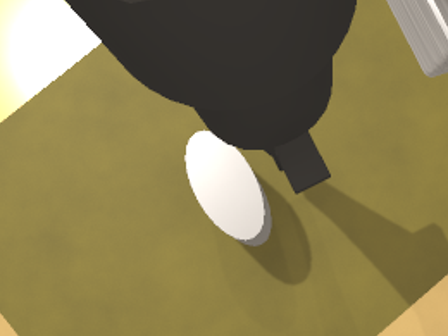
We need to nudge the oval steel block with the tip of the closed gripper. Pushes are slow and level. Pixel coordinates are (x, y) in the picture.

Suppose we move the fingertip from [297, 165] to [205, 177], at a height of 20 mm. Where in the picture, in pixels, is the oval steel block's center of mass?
[230, 191]

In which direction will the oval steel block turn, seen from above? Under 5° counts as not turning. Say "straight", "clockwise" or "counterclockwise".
counterclockwise
